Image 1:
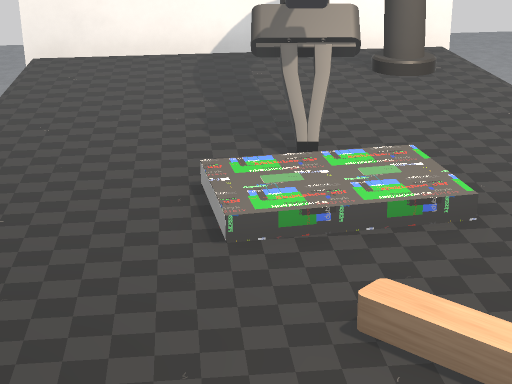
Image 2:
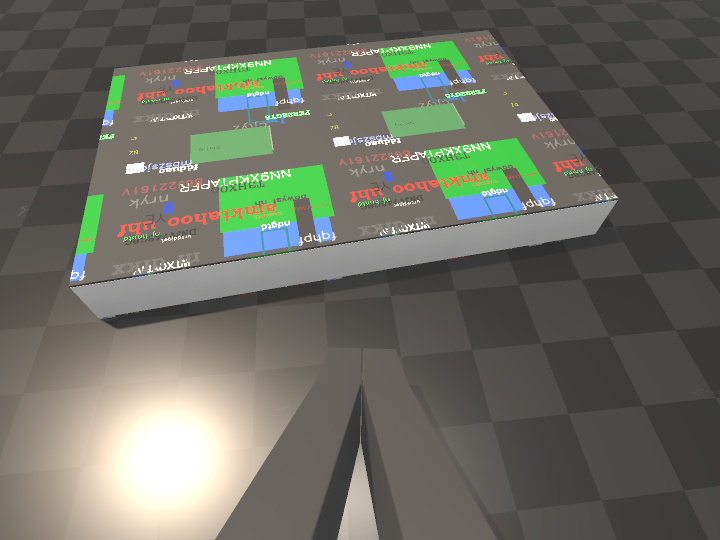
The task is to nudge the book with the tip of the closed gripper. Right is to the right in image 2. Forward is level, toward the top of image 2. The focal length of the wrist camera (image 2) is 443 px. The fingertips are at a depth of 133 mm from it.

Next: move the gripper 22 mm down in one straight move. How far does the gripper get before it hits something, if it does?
About 6 mm

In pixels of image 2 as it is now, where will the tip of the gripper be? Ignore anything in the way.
[361, 400]

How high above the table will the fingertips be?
-10 mm
